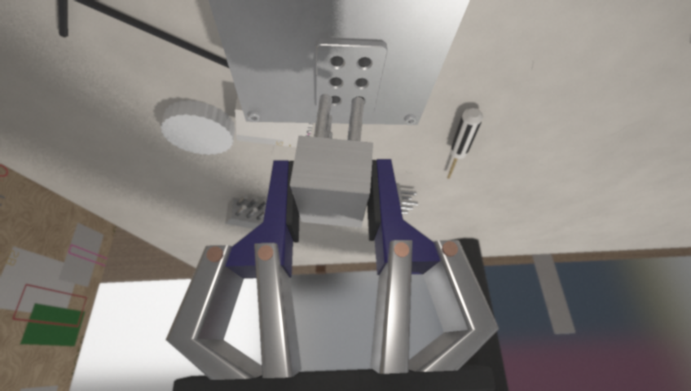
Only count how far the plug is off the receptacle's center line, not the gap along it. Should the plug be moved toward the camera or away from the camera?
away from the camera
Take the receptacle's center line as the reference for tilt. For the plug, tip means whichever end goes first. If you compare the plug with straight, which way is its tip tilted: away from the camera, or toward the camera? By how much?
Toward the camera, 3.5 degrees
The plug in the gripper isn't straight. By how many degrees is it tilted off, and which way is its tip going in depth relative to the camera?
3.5°, tip toward the camera
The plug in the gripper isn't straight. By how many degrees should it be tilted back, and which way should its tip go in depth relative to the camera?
3.5°, tip away from the camera
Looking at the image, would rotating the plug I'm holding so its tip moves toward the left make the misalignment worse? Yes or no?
No
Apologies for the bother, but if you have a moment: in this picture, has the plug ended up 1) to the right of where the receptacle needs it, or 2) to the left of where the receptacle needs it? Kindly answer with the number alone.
2
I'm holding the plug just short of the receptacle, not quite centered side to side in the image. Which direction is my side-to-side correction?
Rightward.
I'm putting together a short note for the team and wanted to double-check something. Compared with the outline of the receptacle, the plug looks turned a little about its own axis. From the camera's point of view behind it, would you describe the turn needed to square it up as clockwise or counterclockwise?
Clockwise
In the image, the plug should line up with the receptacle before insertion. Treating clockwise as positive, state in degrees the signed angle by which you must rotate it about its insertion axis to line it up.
+2.4°
